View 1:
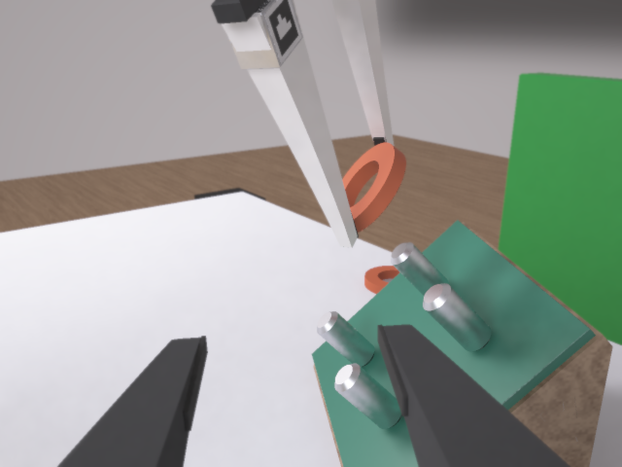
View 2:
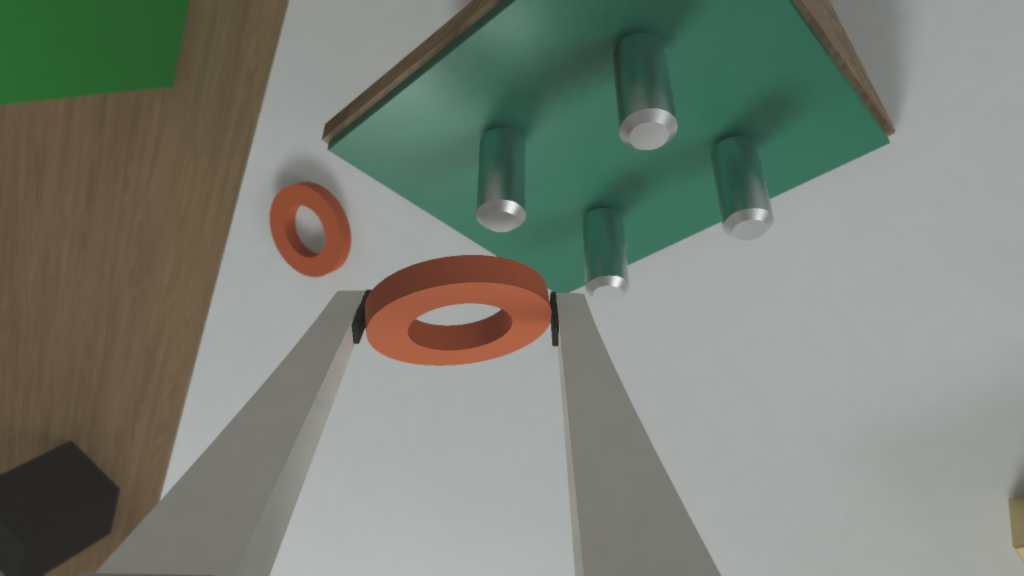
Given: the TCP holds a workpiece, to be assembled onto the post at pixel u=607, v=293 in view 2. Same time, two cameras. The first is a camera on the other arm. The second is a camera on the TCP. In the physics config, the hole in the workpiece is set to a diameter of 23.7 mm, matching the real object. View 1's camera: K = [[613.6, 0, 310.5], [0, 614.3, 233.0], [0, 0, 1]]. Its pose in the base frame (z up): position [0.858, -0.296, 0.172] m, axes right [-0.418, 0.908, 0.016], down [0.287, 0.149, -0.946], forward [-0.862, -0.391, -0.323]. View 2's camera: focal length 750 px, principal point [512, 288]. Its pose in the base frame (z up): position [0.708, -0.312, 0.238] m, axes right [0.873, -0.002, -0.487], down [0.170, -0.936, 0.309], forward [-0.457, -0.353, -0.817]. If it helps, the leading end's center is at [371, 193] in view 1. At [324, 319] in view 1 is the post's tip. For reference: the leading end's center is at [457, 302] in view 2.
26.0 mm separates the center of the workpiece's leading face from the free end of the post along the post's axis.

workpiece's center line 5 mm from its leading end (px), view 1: [362, 186]
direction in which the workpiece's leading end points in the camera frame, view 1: [0.78, 0.52, 0.35]
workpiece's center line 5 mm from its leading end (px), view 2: [459, 321]
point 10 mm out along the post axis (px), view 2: [609, 323]
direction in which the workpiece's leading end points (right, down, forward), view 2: [-0.13, -0.87, 0.47]
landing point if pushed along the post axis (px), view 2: [463, 213]
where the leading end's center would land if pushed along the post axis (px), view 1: [410, 233]
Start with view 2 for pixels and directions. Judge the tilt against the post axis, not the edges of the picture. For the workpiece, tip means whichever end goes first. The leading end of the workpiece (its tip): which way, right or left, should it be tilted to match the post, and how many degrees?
Right, 8°
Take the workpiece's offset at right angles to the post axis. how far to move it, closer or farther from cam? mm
farther, 37.2 mm
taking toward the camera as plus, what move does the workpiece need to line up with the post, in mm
-37.2 mm
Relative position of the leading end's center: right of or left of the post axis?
left
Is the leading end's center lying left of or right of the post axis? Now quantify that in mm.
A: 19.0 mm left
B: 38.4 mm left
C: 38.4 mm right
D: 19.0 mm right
B
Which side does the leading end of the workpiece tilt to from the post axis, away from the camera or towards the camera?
towards
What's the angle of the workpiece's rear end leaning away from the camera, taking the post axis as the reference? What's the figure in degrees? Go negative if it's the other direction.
5
